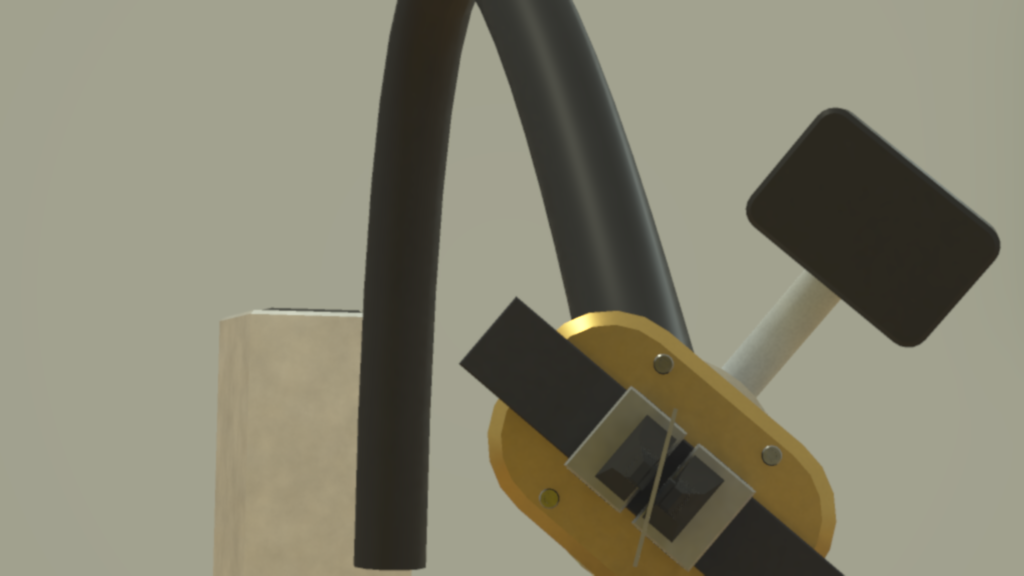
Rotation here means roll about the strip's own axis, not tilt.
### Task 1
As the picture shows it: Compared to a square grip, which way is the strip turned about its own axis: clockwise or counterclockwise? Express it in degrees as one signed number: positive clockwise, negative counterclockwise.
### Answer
-26
